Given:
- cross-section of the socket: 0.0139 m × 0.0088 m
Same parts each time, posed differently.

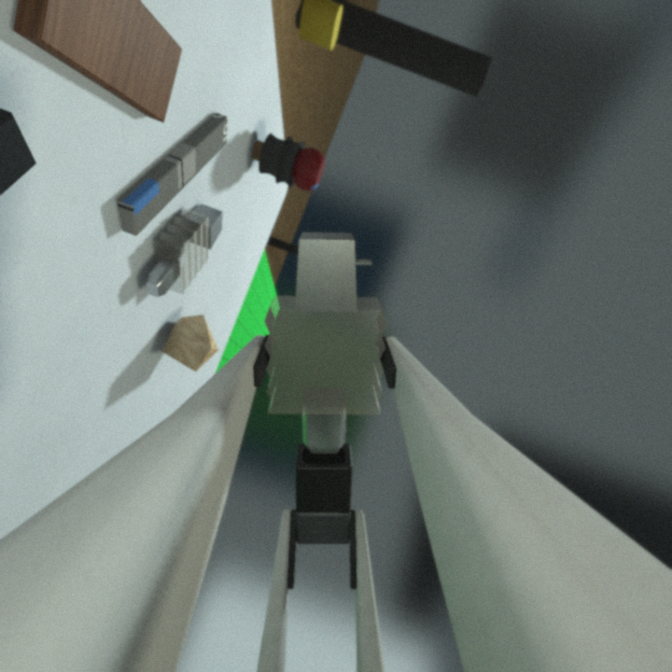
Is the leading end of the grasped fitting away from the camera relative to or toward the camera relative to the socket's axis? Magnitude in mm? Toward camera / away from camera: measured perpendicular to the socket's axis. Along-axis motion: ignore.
0 mm
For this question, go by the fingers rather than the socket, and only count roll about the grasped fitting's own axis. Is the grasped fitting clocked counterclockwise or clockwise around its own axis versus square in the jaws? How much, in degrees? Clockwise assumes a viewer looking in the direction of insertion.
0.0°
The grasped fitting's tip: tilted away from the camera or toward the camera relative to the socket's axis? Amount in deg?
0.0°
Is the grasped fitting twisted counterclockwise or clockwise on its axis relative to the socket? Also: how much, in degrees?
0.0°
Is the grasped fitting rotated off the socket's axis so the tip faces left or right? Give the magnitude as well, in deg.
0.0°

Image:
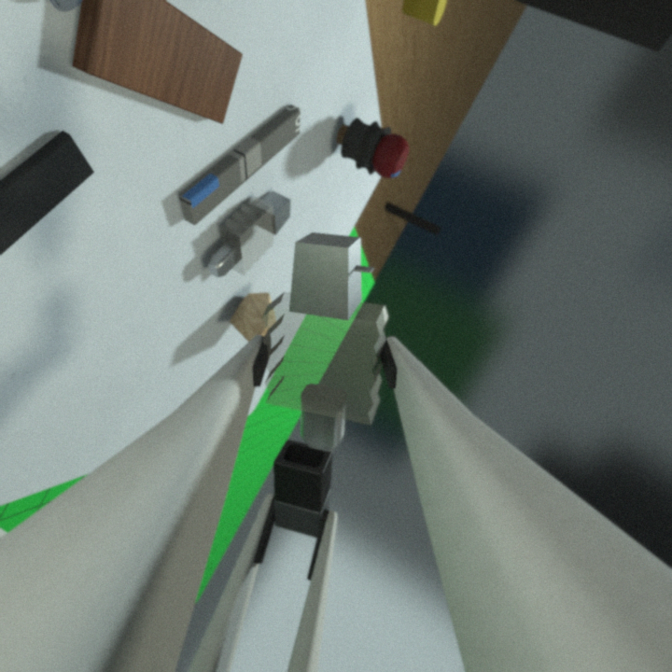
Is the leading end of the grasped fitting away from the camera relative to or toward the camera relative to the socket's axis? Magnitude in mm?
6 mm toward
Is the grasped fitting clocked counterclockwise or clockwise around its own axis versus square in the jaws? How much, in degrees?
16.8° clockwise
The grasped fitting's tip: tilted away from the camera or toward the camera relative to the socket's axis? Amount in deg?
0.6° toward
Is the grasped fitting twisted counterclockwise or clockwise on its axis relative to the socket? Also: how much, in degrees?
0.0°
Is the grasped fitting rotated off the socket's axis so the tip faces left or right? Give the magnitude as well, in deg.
0.5° right

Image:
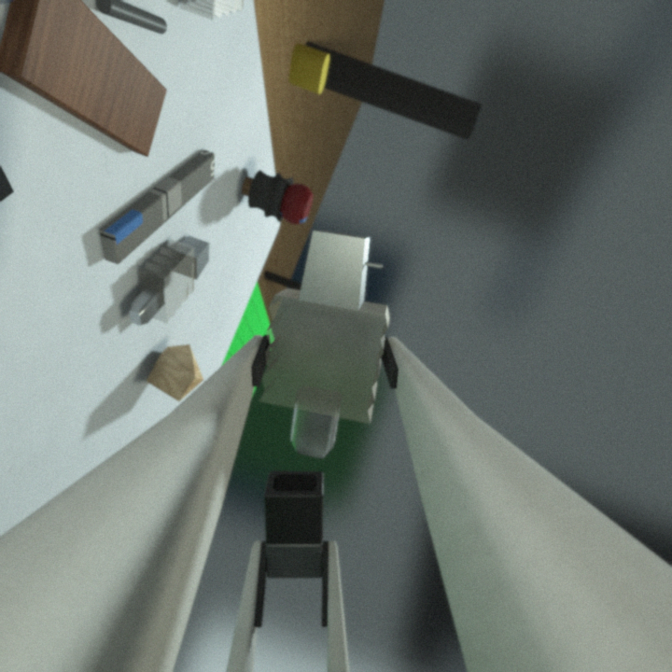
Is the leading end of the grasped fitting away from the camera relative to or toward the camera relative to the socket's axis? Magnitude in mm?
2 mm away
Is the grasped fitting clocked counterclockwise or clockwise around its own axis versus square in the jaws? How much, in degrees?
10.0° clockwise
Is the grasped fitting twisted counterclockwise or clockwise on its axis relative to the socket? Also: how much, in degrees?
10.0° clockwise
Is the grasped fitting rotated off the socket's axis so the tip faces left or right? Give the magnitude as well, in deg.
7.0° left

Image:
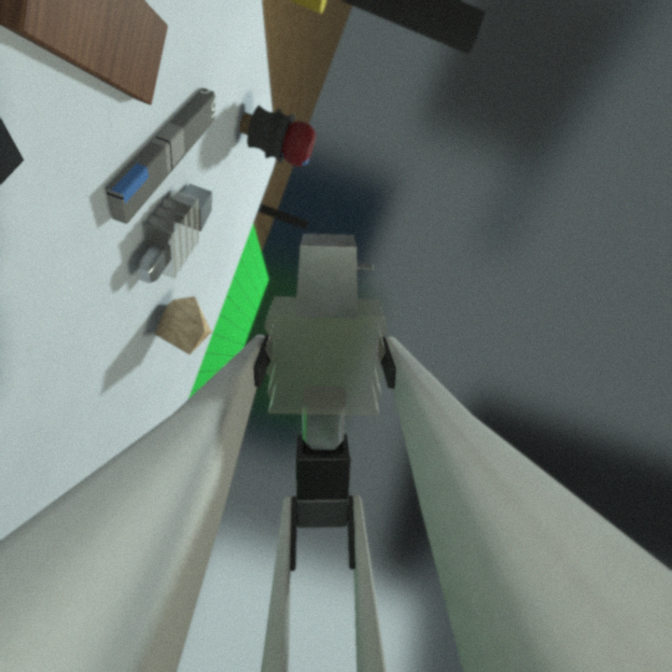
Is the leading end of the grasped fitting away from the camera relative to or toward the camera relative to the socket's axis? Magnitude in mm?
2 mm toward
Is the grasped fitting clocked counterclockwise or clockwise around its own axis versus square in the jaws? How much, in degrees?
0.0°
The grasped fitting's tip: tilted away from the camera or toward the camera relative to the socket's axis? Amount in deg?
0.4° away
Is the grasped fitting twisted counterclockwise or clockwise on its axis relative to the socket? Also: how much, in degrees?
1.8° clockwise
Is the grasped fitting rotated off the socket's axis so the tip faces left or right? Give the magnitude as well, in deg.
0.4° left

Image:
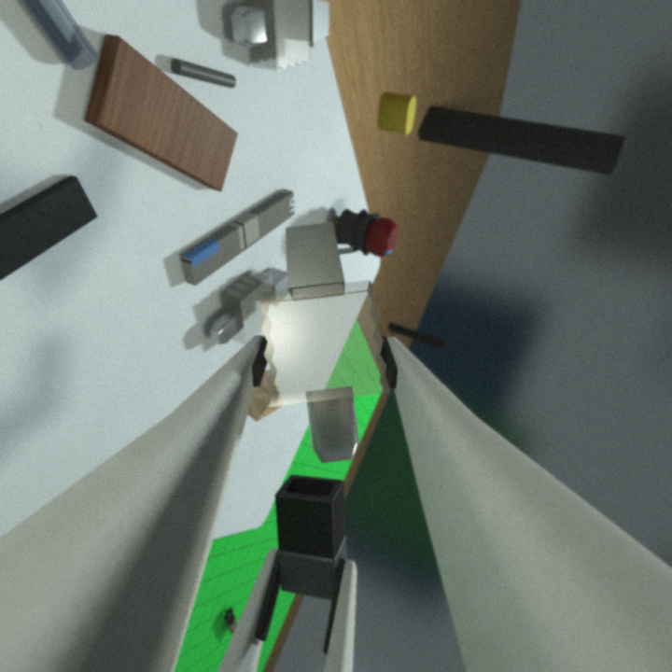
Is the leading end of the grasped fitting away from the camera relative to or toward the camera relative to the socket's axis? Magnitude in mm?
7 mm toward
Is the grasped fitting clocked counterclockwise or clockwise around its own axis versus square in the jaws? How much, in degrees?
2.0° clockwise
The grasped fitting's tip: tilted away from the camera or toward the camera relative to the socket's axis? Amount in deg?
18.0° toward
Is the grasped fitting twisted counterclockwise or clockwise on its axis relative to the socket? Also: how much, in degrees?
16.9° counterclockwise
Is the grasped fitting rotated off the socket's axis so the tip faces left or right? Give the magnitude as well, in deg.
4.0° right

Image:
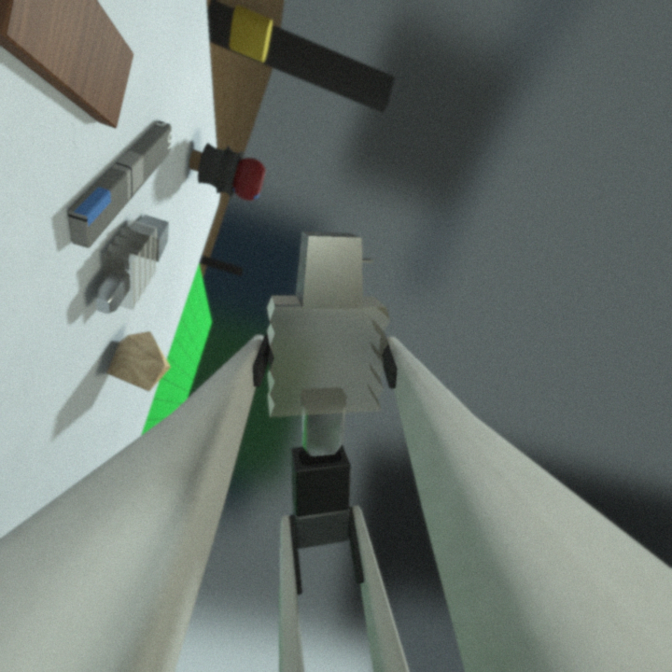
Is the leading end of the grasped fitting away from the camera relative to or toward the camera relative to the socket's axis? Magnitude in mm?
3 mm toward
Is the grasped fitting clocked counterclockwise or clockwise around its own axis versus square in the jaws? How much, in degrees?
10.3° counterclockwise
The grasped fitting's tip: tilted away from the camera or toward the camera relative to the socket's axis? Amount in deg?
0.9° toward
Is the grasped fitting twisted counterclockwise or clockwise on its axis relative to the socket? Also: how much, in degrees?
0.7° clockwise
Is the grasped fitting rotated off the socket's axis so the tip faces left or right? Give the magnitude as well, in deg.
1.9° left

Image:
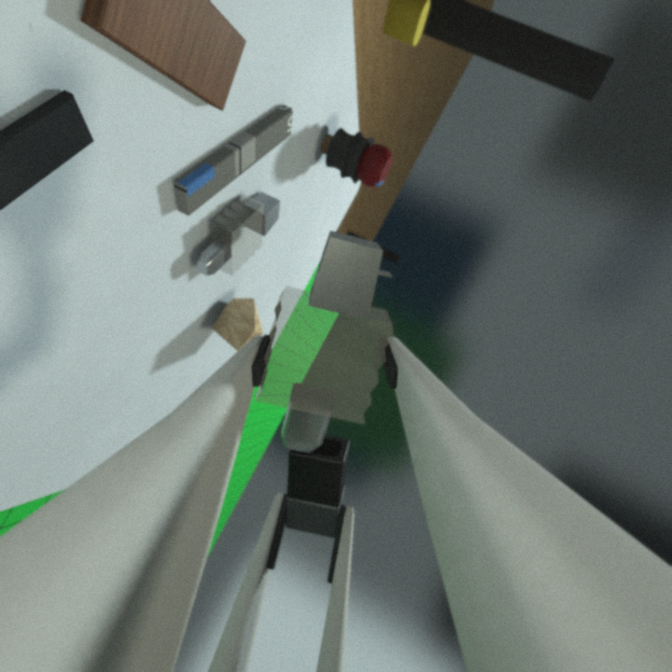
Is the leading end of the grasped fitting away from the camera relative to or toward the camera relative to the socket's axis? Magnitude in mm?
2 mm toward
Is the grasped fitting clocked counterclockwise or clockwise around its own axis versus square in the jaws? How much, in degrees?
0.1° counterclockwise
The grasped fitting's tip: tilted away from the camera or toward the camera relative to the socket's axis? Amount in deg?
0.8° toward
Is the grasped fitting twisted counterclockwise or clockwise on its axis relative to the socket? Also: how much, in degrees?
11.7° counterclockwise
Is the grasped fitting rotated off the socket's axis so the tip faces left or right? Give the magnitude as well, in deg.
10.1° left

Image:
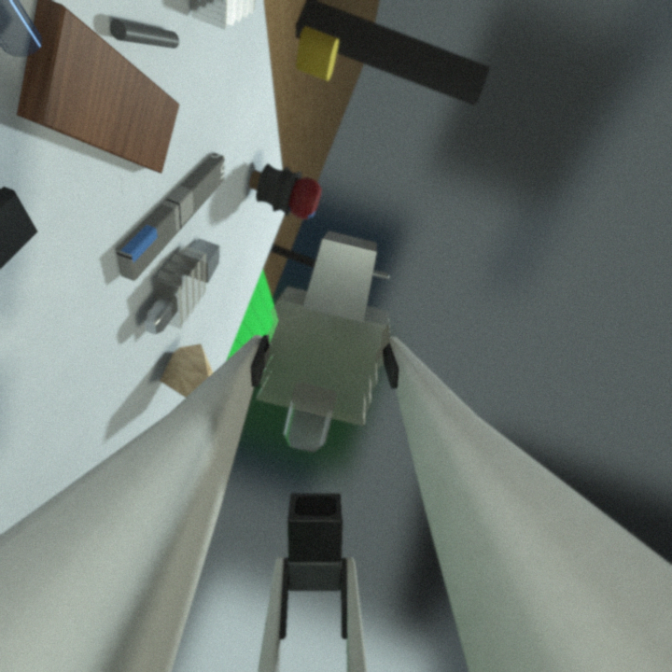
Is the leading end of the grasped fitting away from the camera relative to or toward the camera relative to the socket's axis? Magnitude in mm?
5 mm away
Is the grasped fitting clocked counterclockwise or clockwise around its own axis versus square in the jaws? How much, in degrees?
6.5° clockwise
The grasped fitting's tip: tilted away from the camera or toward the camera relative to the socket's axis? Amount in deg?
3.6° away
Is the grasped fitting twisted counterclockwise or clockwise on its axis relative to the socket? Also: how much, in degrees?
6.2° clockwise
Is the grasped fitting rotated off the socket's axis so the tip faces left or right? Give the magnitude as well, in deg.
11.2° left
